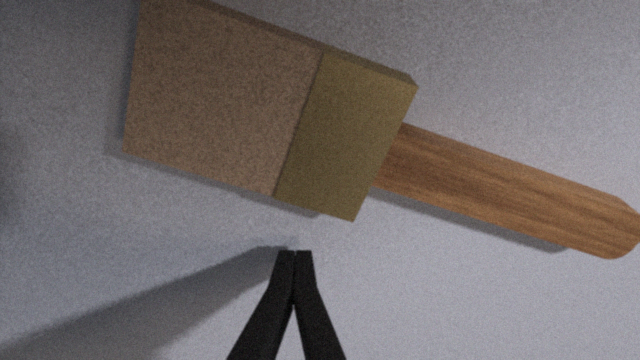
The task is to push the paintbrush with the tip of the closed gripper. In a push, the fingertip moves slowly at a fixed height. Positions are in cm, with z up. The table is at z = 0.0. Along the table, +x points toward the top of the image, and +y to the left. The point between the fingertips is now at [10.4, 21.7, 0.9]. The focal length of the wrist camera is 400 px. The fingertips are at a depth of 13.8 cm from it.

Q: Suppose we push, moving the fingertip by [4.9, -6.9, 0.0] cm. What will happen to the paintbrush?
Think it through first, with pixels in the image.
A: The push goes from [295, 262] to [531, 130].
In the image, it goes mostly right.
The center of mass is at [365, 146].
The push's line passes below the center of mass.
Pushing right, below the center of mass, turns it counterclockwise.
Answer: It slides, and turns counterclockwise by about 20° (seen from above).
